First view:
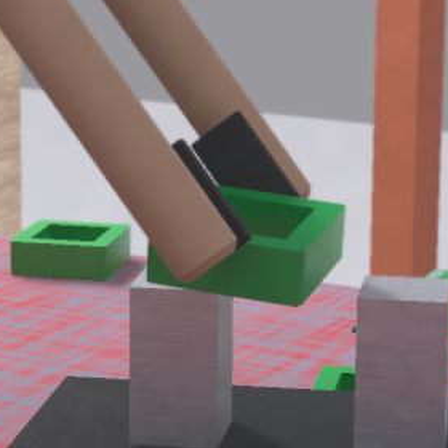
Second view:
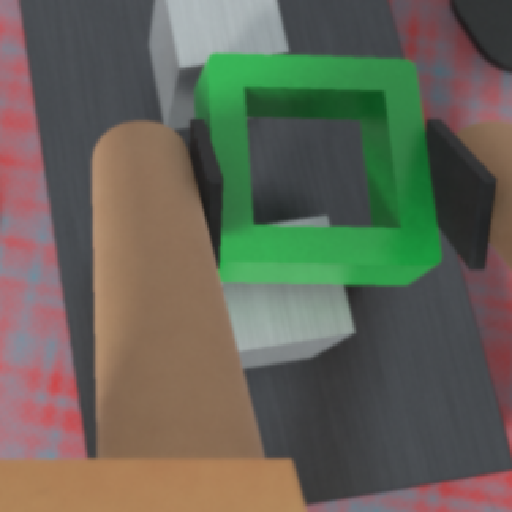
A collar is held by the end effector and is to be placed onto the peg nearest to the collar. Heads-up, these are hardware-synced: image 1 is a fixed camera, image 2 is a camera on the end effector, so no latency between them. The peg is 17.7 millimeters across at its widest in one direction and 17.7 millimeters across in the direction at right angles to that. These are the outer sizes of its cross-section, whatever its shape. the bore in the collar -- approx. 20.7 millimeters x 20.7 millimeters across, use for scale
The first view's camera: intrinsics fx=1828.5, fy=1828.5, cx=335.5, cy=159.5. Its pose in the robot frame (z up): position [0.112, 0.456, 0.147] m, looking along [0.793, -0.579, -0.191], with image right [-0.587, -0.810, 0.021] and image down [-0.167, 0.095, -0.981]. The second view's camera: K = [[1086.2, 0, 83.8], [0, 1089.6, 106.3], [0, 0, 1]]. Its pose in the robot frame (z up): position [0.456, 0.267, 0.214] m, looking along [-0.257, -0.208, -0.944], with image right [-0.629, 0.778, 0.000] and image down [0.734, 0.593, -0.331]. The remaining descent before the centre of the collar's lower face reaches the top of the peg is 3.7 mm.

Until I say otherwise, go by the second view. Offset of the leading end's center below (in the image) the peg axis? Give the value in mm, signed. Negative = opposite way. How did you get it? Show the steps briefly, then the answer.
Leading end at [300, 182], peg at [282, 282]
Gap along the axis ≈ 3.7 mm
Pushed straight on, it lands at [295, 188]
Its miss has a component of 93.9 px toward the top of the picture
Scale that way ≈ 6.55 px/mm
Offset = 93.9 / 6.55 = 14.3 mm
Answer: -14.3
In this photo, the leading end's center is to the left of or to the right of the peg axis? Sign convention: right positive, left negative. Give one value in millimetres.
2.9
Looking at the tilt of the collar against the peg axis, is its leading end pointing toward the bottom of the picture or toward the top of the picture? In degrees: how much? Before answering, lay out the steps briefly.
Leading end at [300, 182]
10 mm back along its center line: [318, 158]
If it were straight, that would be at [313, 163]
The difference has a component of 4.9 px toward the top of the picture
At about 6.84 px/mm, that's 4.9 / 6.84 = 0.7 mm
Its upper end leans asin(0.7 / 10) = 4° that way, so its leading end points toward the bottom of the picture
Answer: 4° down
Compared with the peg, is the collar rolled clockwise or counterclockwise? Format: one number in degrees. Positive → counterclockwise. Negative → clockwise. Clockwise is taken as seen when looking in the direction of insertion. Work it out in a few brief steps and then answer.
Across its leading end, its midline runs from [197, 179] to [400, 184]
Matched to the peg, that would run from [199, 194] to [397, 169]
So it's rolled about 9° clockwise
Answer: -9
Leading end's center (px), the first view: [246, 269]
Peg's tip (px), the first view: [182, 277]
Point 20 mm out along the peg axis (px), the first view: [183, 179]
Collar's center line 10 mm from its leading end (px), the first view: [249, 221]
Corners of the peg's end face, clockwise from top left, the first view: [148, 264], [233, 269], [218, 291], [129, 286]
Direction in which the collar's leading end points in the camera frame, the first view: [-0.07, 0.96, 0.29]
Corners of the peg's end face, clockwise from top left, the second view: [212, 233], [327, 215], [354, 332], [236, 351]
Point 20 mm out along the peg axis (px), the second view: [308, 254]
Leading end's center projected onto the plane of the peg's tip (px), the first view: [246, 287]
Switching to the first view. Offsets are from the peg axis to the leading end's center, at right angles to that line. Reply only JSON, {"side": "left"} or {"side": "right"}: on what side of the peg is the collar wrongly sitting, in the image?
{"side": "right"}
